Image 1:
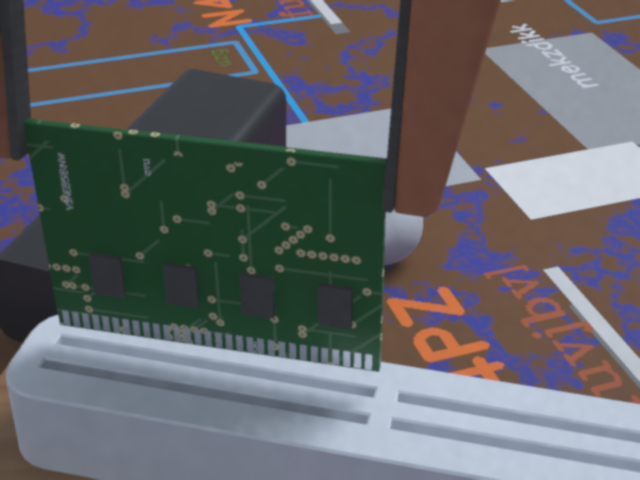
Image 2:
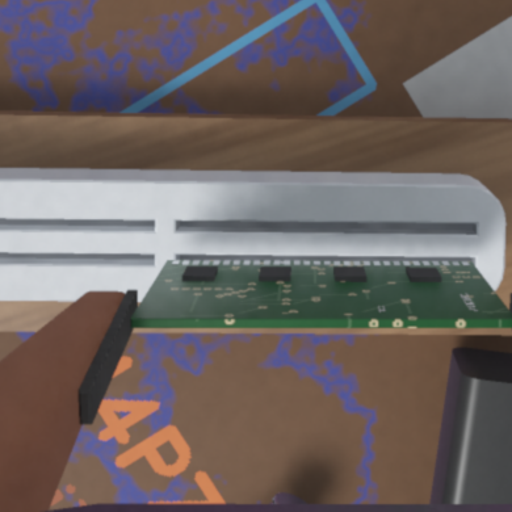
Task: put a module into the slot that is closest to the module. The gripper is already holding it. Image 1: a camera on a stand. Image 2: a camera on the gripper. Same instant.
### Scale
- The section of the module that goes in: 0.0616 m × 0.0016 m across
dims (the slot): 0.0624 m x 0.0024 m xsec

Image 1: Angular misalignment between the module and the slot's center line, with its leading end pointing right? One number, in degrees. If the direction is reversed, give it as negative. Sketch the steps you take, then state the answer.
Leading end at (216, 346)
30 mm back along its center line: (205, 211)
If it were straight, that would be at (210, 211)
The difference has a component of 4.1 px left
At about 5.91 px/mm, that's 4.1 / 5.91 = 0.7 mm
Its tail end leans asin(0.7 / 30) = 1° that way, so its leading end points right
Answer: 1

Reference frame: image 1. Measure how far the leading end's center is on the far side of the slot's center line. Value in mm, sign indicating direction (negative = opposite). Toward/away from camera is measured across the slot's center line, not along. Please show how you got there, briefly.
Image 1: leading end at (216, 346), slot at (212, 364)
Image 2: leading end at (320, 264), slot at (326, 261)
Let g be the gap along the axis, d the offset away from image 1's camera, and s the offset to the right in image 1
s ≈ 0.9 mm
In image 1 it looks 3.4 mm out along the axis: 0.75 g + 0.67 d = 3.4
In image 2 it looks 0.6 mm out along the axis: 0.21 g + 0.93 d + 0.32 s = 0.6
Solving: g = 5.3 mm, d = -0.9 mm
Answer: -0.9

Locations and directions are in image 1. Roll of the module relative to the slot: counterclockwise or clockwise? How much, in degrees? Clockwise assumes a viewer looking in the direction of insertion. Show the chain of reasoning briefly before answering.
Across its leading end, its midline runs from (66, 324) to (374, 369)
Matched to the slot, that would run from (66, 324) to (374, 369)
So it's rolled about 0°
Answer: 0°

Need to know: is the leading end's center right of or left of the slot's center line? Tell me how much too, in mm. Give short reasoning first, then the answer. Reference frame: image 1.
Leading end at (216, 346), slot at (212, 364)
Gap along the axis ≈ 5.3 mm
Pushed straight in, it lands at (217, 367)
Its miss has a component of 5.0 px right
Scale that way ≈ 5.33 px/mm
Offset = 5.0 / 5.33 = 0.9 mm
Answer: right, 0.9 mm

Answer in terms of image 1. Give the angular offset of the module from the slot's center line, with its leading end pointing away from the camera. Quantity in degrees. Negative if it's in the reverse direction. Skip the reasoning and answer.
0
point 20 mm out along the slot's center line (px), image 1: (208, 280)
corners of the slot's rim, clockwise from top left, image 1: (62, 334), (374, 387), (371, 396), (57, 342)
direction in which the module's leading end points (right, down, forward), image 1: [0.01, 0.82, 0.57]
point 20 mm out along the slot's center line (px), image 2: (326, 283)
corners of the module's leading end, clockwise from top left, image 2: (172, 259), (466, 261), (466, 269), (172, 267)
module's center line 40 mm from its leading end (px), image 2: (325, 316)
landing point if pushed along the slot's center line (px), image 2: (321, 259)

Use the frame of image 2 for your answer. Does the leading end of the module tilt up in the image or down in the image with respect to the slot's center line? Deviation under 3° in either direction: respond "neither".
neither
